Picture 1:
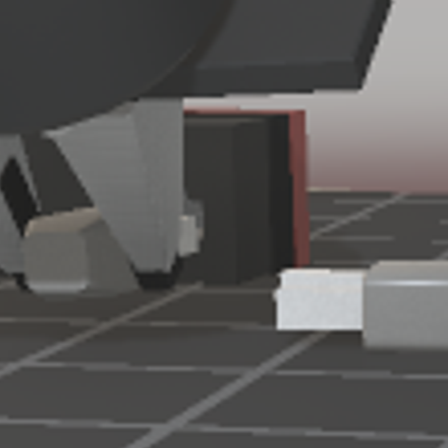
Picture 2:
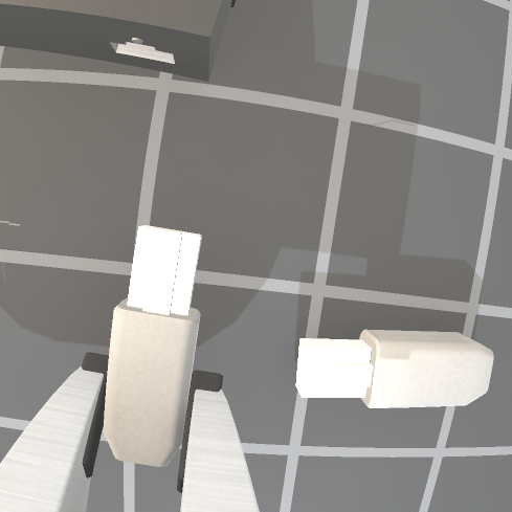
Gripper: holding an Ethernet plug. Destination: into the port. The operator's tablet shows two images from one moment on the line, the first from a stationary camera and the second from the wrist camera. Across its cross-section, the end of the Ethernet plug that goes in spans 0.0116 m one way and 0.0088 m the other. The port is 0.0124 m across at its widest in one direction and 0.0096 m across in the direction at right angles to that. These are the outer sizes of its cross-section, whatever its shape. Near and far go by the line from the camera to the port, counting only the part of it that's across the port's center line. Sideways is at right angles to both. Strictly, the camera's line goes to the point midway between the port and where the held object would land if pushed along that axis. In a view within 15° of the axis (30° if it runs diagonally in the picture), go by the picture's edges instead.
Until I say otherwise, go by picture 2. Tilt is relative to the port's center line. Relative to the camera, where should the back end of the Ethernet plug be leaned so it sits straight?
Away from the camera

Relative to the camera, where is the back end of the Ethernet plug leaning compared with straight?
Toward the camera

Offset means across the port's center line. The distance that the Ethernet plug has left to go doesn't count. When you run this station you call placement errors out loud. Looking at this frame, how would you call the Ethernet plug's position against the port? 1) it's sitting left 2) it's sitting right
2

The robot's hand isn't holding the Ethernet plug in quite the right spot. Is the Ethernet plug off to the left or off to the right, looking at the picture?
It's off to the right.

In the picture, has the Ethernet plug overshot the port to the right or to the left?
It has overshot to the right.

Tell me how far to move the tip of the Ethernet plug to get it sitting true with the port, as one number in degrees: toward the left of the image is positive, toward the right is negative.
-2°
